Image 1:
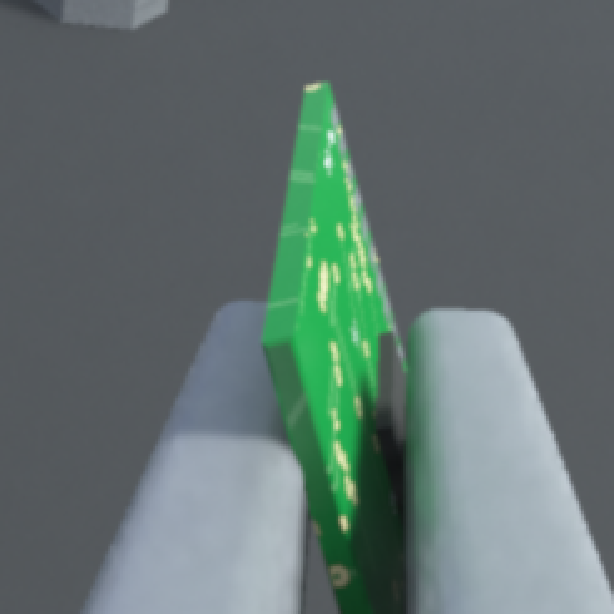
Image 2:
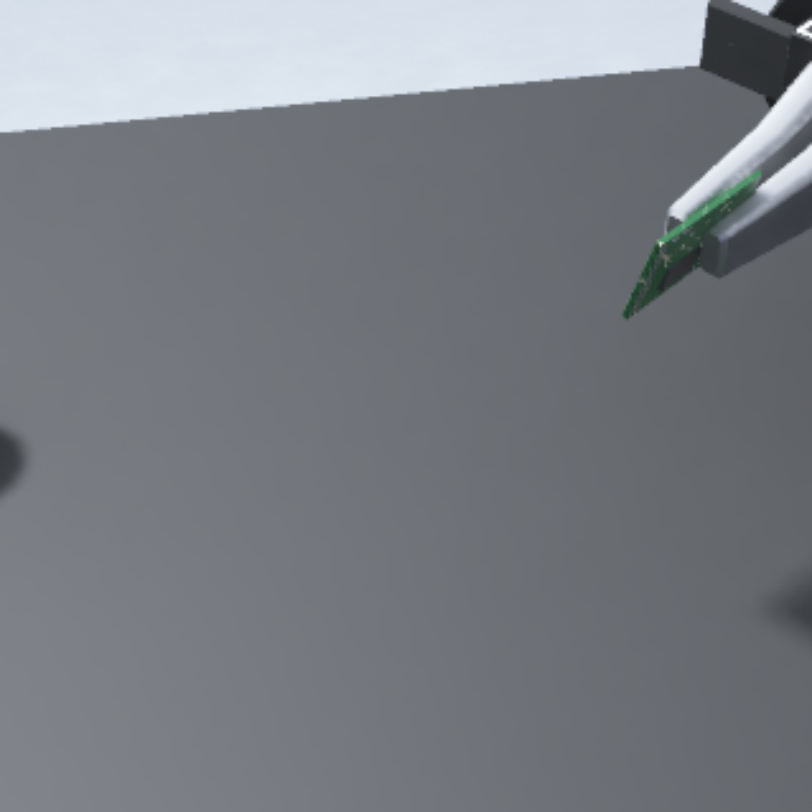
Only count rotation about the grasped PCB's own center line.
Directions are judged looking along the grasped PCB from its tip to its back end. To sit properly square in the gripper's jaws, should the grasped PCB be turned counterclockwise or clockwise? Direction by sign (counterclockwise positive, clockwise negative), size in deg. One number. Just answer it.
16
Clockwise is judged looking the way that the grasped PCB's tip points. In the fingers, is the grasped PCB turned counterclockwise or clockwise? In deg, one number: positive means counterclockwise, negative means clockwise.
16
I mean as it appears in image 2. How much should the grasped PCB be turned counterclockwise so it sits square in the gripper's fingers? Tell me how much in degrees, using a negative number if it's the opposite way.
16
